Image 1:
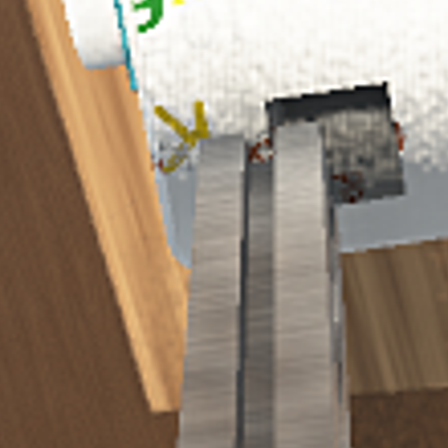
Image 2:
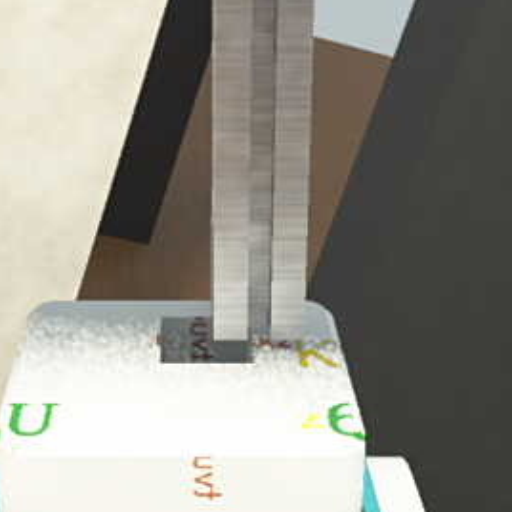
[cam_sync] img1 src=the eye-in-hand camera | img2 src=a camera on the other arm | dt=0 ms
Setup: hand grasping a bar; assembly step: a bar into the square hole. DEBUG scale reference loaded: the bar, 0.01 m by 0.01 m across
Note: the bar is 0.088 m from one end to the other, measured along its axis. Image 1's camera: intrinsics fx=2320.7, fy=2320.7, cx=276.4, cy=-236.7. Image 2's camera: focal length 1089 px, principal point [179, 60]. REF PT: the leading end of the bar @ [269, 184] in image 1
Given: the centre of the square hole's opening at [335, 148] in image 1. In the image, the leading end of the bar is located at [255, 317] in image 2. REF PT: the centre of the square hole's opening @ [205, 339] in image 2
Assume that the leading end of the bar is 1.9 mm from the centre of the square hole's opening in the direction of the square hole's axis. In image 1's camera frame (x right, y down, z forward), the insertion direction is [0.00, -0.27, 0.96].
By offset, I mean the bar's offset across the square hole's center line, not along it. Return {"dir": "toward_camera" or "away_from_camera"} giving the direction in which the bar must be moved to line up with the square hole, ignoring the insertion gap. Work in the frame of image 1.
{"dir": "toward_camera"}
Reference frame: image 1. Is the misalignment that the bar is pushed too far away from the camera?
Yes
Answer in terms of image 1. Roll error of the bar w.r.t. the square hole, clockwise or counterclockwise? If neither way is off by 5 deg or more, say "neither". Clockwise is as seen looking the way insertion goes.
neither
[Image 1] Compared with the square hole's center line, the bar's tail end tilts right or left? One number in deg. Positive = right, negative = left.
0
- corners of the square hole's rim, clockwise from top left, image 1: [263, 100], [387, 81], [406, 195], [283, 213]
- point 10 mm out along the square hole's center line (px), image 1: [338, 202]
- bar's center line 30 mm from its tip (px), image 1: [268, 373]
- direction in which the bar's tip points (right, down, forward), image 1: [0.00, -0.27, 0.96]
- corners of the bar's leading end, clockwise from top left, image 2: [211, 297], [294, 296], [303, 339], [213, 340]
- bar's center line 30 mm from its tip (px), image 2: [260, 68]
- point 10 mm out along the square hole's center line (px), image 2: [206, 259]
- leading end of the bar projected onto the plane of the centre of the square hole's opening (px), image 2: [255, 332]
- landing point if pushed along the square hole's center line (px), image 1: [270, 174]
